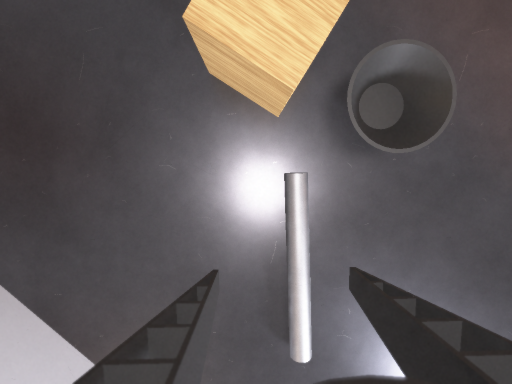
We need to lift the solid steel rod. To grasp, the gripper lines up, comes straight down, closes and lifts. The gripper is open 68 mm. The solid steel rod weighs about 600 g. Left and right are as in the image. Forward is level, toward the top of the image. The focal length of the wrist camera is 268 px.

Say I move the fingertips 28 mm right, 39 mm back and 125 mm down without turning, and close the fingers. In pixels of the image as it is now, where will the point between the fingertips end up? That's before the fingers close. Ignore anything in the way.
[297, 262]

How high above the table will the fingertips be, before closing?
10 mm

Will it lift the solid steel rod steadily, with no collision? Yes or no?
Yes
